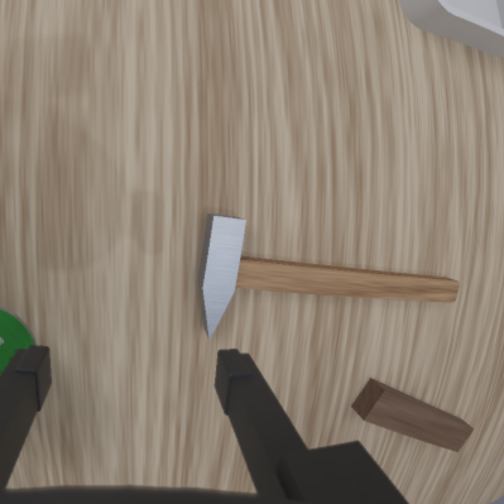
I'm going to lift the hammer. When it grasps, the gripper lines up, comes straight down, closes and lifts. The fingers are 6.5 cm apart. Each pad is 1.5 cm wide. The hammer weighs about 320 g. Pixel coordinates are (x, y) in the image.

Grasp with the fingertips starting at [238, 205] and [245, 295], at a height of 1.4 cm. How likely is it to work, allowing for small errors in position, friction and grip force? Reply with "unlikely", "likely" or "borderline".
borderline
